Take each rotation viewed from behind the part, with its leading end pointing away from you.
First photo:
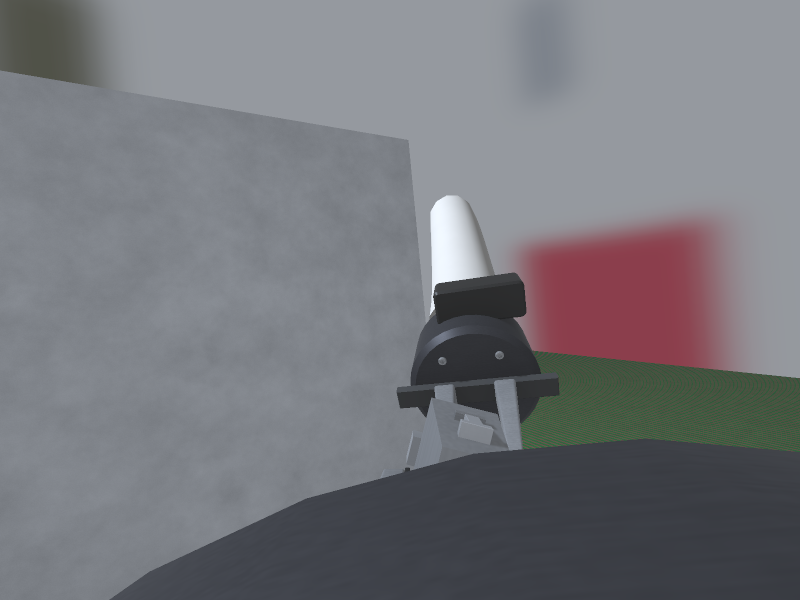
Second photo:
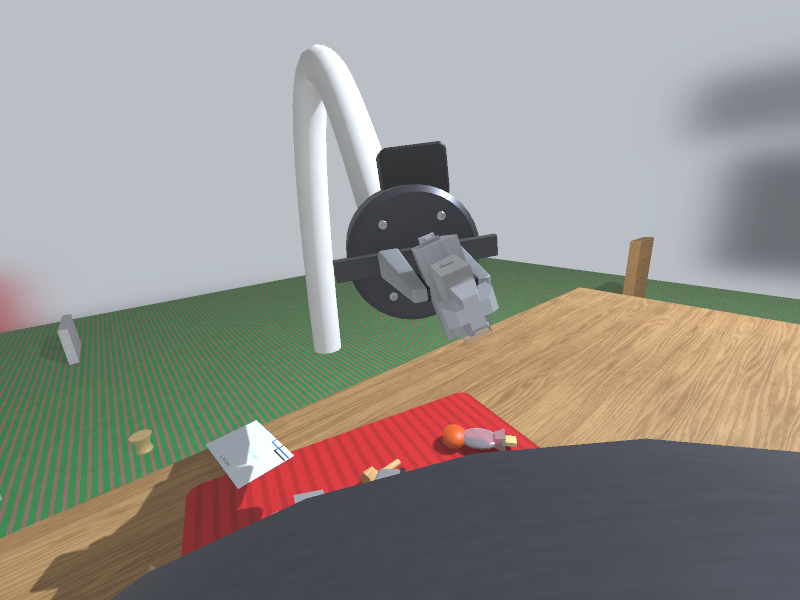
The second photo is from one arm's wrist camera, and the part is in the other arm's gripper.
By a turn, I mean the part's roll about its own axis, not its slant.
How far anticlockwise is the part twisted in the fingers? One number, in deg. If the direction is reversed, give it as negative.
-14
